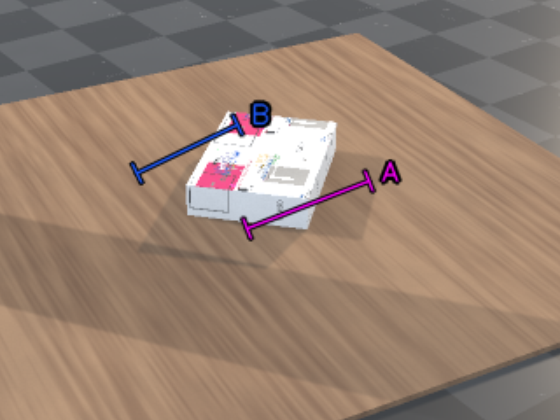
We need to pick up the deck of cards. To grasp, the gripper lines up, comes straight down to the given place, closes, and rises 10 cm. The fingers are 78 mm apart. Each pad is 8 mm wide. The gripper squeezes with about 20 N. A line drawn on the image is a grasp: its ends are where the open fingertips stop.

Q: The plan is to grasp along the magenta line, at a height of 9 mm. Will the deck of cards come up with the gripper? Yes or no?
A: No
